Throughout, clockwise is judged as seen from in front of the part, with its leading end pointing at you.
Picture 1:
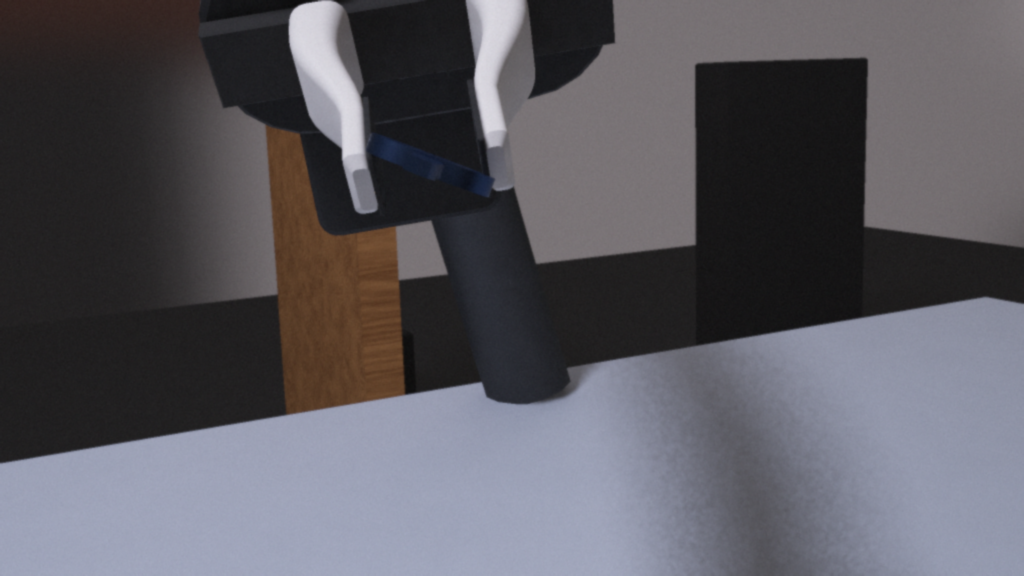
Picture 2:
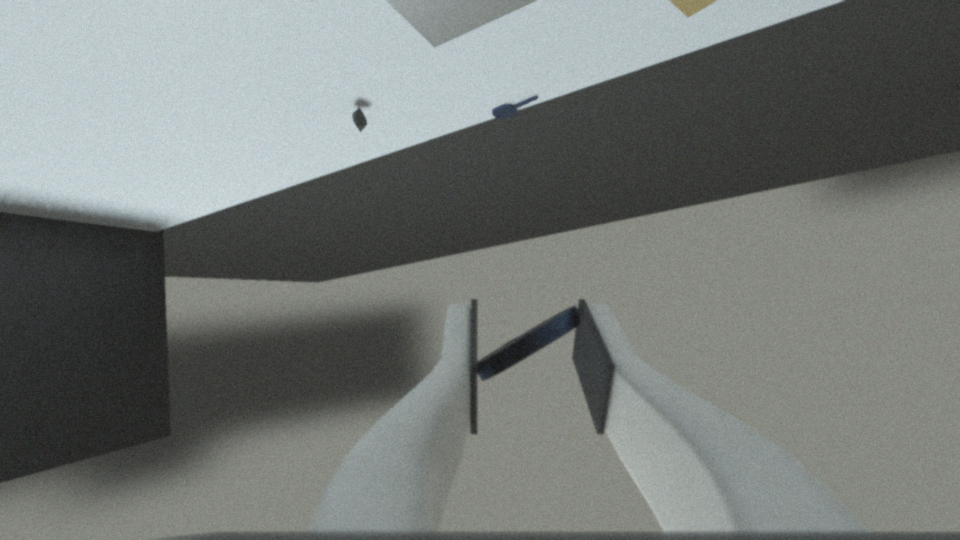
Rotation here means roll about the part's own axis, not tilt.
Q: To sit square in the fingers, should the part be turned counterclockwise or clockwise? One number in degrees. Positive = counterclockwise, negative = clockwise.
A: 30.1

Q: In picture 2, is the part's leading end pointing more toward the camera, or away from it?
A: away

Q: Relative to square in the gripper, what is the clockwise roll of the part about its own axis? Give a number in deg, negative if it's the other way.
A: 30.1
